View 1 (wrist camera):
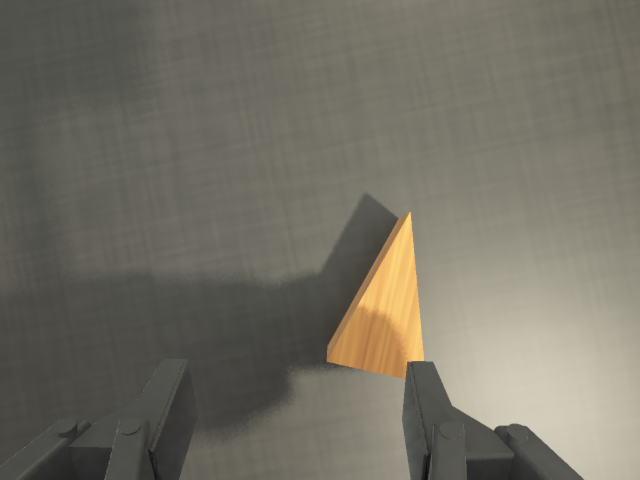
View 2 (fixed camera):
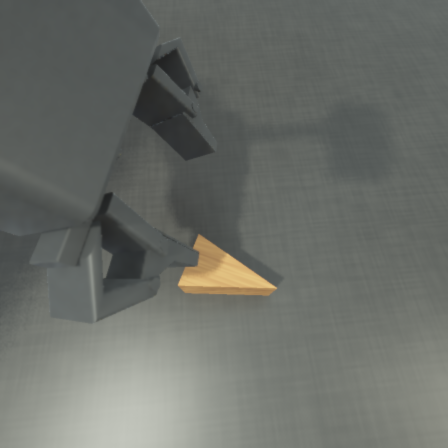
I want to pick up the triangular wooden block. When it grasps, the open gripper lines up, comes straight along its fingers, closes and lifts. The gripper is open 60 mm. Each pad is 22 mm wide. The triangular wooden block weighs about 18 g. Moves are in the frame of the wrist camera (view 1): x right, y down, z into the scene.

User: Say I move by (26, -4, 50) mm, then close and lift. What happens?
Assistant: It's held firmly, and lifts cleanly.

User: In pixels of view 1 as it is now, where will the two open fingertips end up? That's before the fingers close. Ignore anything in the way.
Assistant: (293, 341) and (450, 342)
